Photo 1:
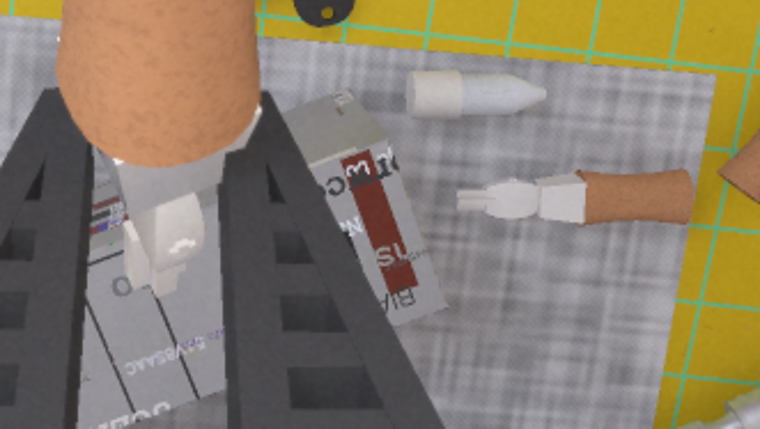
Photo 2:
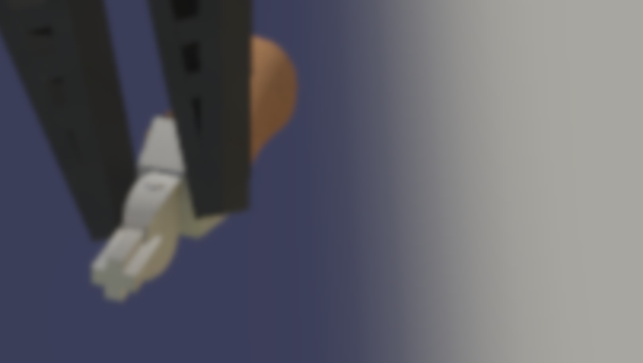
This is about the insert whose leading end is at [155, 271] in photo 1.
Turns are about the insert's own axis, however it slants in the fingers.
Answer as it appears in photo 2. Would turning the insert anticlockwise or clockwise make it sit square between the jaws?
anticlockwise
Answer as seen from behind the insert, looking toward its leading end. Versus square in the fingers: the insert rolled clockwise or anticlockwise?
anticlockwise
